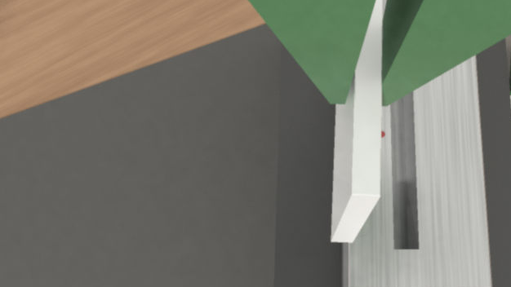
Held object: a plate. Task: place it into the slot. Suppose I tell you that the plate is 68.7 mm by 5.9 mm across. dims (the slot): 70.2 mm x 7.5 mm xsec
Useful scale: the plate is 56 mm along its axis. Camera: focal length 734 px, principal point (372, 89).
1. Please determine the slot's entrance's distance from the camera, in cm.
22.7 cm
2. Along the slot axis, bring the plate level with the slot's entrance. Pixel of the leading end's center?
(343, 135)
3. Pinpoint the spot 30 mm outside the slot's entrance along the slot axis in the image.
(417, 102)
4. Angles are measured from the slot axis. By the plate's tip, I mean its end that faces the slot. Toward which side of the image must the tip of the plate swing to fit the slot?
Right
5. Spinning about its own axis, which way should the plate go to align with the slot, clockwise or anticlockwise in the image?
It should go anticlockwise.
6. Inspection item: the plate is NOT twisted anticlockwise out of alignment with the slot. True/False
True
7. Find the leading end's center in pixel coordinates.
(345, 124)
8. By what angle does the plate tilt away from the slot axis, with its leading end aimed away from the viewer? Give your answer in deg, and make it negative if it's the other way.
-1.5
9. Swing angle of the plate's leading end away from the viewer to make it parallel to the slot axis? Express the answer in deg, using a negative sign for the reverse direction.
1.5
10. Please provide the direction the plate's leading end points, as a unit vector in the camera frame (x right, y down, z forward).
[-0.13, 0.36, 0.92]
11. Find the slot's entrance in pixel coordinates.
(402, 134)
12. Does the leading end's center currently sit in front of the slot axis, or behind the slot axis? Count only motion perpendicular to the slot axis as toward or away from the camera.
in front
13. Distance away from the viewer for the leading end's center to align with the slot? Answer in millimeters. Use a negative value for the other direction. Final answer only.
6.0
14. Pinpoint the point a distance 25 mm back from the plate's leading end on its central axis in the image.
(354, 94)
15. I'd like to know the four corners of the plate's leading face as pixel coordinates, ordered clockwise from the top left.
(339, 19), (358, 20), (352, 242), (330, 241)
